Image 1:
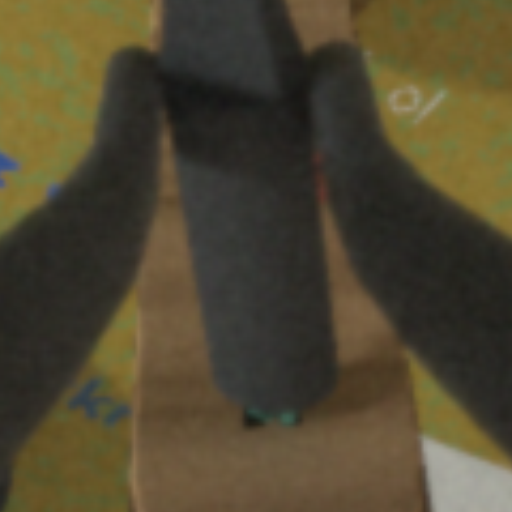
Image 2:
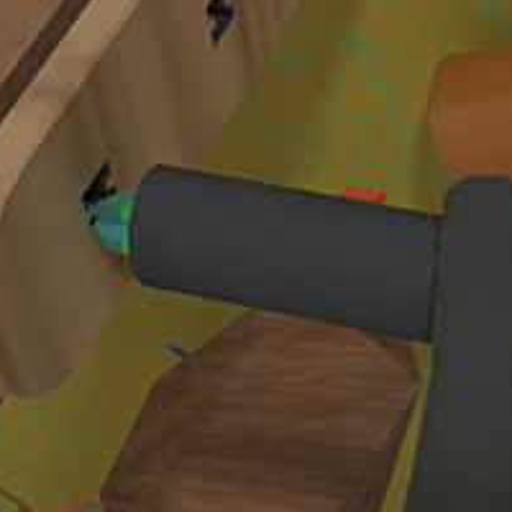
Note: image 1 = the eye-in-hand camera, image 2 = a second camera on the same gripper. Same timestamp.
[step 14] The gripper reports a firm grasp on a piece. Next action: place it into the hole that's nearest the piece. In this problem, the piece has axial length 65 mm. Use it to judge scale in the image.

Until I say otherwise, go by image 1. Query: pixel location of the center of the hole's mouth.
(271, 406)

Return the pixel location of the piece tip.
(281, 413)

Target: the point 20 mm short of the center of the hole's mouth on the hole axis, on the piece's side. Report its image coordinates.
(257, 224)

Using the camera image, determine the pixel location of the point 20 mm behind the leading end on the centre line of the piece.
(255, 234)

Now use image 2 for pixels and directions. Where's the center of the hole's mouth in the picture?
(100, 198)

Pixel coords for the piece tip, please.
(98, 214)

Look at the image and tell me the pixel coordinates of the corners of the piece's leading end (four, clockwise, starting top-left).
(91, 207), (105, 197), (106, 222), (92, 231)

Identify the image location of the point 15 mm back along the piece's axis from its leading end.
(273, 248)

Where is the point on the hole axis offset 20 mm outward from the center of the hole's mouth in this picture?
(337, 249)

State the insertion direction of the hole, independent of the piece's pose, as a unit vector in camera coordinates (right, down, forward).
[-0.96, -0.21, 0.16]

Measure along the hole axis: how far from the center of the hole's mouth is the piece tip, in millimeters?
0.2 mm

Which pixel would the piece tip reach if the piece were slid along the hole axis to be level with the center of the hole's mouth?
(96, 214)

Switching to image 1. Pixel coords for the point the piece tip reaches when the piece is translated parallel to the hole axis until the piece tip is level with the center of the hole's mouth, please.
(281, 415)

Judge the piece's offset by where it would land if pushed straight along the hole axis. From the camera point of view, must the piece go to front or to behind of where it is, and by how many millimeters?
To behind, 1.1 mm

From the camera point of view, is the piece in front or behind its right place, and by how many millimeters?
In front, 1.1 mm

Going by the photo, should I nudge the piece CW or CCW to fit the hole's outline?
Nudge it 24° CCW.

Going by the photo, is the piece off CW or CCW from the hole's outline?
It's off 24° CW.

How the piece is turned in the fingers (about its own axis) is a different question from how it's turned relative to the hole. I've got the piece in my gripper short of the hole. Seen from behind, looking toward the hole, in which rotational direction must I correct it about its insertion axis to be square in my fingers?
Counter-clockwise

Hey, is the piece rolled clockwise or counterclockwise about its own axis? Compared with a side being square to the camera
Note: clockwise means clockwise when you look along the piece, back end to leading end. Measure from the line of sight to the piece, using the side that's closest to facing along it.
clockwise

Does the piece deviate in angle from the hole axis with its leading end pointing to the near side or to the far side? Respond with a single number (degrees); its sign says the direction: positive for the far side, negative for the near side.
0

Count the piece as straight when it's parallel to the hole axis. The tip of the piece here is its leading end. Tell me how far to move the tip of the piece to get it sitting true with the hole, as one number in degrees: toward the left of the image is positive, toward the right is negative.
3°

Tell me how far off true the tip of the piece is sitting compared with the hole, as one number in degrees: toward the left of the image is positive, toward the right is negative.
-3°

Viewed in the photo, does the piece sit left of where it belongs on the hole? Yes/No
No

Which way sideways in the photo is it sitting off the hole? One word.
right

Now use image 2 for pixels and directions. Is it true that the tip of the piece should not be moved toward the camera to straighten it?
No

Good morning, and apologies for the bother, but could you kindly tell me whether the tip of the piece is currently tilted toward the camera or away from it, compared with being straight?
Away
